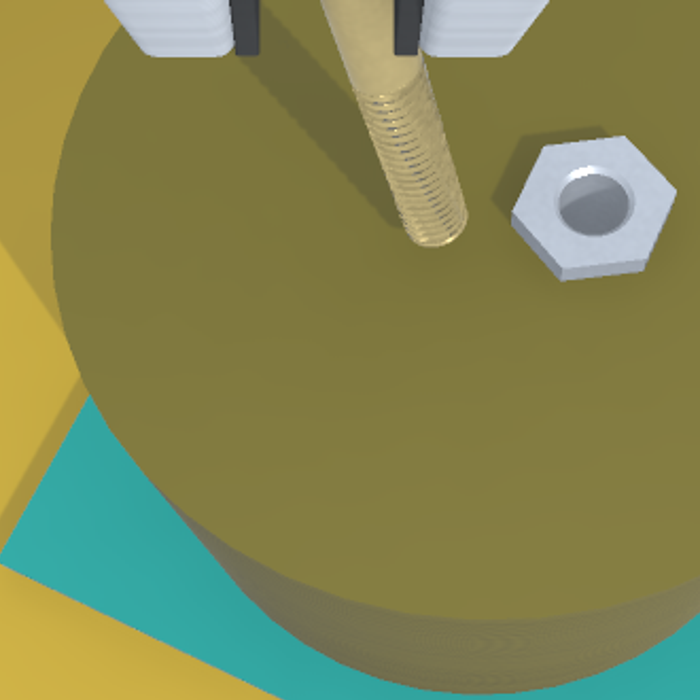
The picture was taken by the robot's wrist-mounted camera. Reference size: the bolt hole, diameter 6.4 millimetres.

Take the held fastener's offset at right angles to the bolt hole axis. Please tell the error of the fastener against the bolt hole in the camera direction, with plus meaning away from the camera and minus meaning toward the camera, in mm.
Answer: -3.6 mm

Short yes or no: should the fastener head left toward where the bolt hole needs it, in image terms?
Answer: No

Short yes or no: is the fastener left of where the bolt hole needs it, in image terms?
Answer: Yes

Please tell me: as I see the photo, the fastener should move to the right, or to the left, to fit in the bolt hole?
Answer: To the right

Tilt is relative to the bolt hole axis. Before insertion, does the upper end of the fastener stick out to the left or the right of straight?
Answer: left

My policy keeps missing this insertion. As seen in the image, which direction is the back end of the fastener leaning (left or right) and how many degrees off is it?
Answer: Left, 11 degrees

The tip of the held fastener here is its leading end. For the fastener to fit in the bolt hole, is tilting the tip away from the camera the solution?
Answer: Yes

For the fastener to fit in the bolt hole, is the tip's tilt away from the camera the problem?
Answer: No

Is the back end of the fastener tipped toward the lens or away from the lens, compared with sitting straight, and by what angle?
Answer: Away from the lens, 4°
